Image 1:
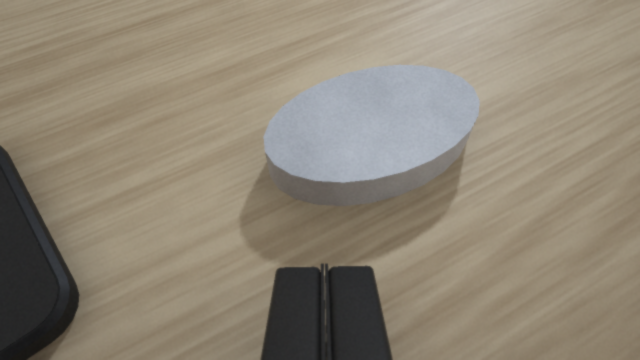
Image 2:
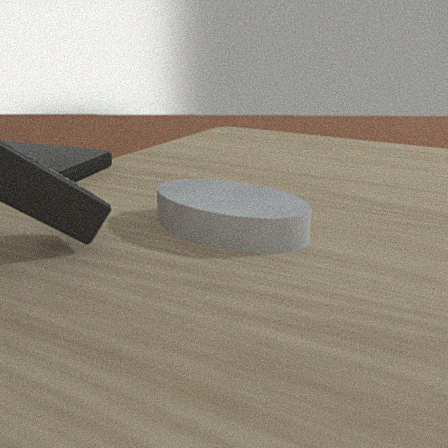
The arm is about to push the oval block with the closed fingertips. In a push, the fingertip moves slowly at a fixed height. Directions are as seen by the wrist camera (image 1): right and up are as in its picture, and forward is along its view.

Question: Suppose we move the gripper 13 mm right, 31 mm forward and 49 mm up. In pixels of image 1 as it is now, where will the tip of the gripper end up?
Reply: (364, 110)

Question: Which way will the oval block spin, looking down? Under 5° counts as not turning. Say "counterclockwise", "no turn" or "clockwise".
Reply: clockwise
